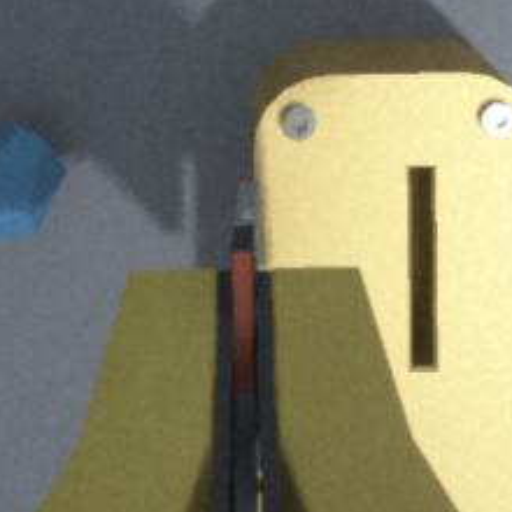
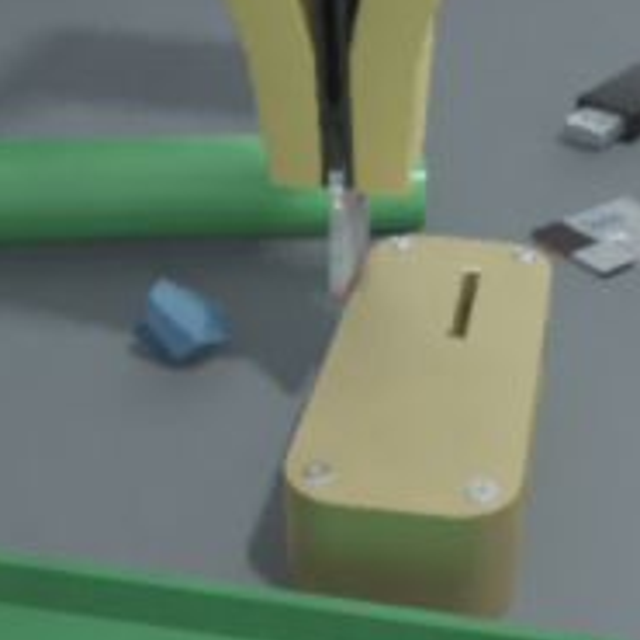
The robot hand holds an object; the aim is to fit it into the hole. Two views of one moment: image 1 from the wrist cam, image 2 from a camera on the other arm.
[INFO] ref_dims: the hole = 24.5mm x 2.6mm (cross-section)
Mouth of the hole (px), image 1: [422, 269]
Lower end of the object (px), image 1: [250, 283]
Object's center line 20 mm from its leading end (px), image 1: [246, 339]
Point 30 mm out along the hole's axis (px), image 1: [465, 382]
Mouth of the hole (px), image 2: [464, 301]
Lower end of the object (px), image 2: [350, 268]
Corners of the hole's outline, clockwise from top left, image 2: [465, 268], [479, 269], [463, 337], [448, 335]
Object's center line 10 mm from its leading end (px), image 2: [350, 216]
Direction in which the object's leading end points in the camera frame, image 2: [-0.04, 0.91, 0.42]
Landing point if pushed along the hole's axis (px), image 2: [350, 289]
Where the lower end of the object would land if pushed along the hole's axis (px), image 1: [250, 270]
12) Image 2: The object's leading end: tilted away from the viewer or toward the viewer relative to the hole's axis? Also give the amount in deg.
6° toward
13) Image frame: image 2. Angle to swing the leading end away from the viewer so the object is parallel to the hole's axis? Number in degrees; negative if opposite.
6
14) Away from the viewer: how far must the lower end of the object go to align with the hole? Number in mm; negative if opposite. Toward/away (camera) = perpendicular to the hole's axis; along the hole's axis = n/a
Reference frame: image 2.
-3.3
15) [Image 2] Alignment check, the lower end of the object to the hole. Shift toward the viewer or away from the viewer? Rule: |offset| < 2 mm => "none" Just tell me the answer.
Toward
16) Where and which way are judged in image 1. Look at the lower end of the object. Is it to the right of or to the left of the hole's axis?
Left
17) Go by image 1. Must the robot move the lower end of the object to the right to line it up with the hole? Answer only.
Yes
